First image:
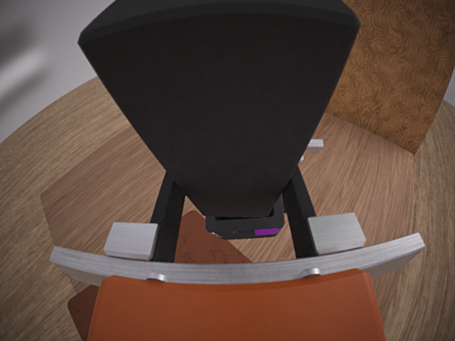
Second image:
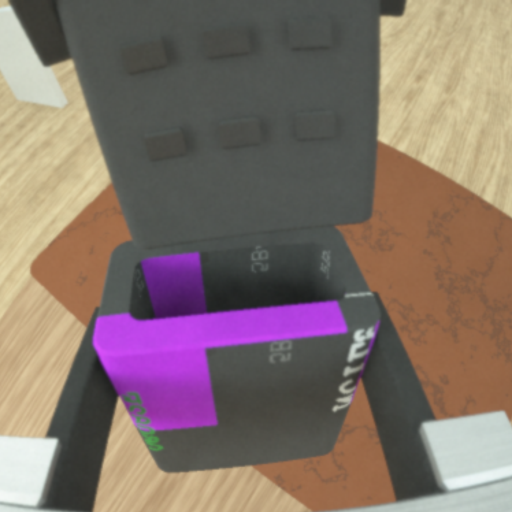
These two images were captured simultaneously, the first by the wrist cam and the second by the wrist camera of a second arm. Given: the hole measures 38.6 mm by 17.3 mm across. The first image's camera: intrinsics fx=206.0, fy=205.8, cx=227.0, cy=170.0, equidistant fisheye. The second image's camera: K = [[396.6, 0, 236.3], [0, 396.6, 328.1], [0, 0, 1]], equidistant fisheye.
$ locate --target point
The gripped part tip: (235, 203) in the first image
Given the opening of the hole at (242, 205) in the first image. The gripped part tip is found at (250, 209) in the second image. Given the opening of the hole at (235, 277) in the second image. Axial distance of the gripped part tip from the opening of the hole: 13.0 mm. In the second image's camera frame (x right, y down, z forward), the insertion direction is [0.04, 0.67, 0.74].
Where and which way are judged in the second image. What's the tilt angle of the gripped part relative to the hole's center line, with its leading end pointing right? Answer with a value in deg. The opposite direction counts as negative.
5

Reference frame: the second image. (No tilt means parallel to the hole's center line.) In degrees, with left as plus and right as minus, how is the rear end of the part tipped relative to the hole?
+5°

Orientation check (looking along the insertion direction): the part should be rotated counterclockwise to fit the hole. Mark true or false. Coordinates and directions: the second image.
True

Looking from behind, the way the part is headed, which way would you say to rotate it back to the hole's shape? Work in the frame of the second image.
Counterclockwise.

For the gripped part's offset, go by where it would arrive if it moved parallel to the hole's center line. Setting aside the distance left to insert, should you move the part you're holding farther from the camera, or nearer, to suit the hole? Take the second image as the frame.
Nearer

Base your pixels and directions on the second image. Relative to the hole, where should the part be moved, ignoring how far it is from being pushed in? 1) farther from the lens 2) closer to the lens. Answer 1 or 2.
2

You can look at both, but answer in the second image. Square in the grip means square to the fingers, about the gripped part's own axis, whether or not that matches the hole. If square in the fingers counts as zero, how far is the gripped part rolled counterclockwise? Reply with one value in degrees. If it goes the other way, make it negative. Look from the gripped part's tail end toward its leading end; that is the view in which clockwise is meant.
-4

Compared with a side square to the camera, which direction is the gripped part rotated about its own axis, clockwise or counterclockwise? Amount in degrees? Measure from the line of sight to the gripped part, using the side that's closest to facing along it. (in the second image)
0°

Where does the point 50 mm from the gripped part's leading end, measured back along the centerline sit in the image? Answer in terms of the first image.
(231, 164)

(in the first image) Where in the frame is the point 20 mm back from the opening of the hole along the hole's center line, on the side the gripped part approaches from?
(239, 196)

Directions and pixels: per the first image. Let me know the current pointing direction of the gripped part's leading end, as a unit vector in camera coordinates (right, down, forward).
[0.06, 0.41, 0.91]

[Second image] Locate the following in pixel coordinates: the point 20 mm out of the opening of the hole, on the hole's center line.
(229, 178)

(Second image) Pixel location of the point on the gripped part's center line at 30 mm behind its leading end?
(224, 27)

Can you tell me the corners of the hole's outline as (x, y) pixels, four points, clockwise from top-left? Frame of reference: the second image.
(135, 259), (324, 241), (350, 299), (127, 322)

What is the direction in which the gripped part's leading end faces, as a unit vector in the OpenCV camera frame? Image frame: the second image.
[0.13, 0.65, 0.75]

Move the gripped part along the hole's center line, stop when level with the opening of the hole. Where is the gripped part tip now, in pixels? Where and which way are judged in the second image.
(251, 269)

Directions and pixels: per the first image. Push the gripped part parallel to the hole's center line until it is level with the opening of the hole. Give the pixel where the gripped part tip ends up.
(237, 208)
